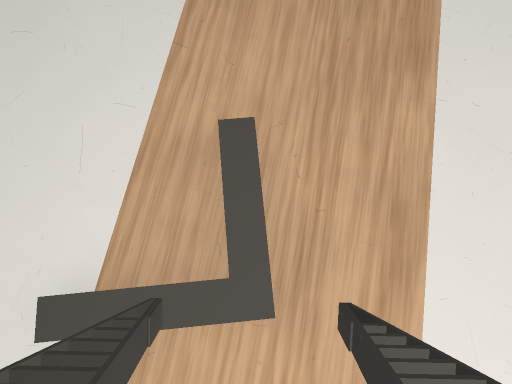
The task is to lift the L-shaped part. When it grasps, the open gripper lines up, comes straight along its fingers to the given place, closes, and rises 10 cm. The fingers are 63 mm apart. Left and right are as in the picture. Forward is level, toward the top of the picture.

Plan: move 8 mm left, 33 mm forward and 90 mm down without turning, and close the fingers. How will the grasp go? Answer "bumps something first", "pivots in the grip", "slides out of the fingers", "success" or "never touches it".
success

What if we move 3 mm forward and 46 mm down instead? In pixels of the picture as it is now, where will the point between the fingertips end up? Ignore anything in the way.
(250, 297)

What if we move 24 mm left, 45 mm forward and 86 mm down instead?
(214, 226)

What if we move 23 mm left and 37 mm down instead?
(201, 304)

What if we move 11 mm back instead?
(250, 345)
